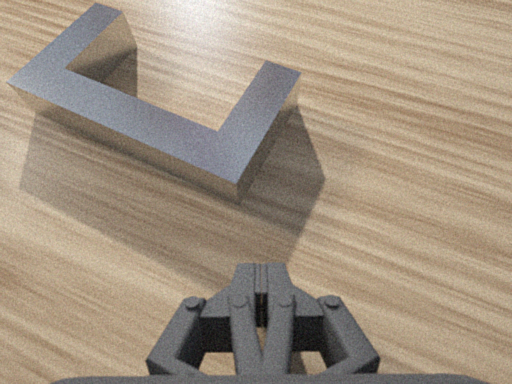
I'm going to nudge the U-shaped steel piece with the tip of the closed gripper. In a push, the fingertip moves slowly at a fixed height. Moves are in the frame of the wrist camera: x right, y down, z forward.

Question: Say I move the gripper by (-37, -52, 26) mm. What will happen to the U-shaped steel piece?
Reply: It slides, and turns counterclockwise by about 10° (seen from above).

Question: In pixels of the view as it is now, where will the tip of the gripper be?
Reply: (183, 157)

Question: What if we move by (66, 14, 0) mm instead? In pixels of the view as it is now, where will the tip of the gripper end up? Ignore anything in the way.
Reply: (425, 315)

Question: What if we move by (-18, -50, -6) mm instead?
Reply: (215, 153)
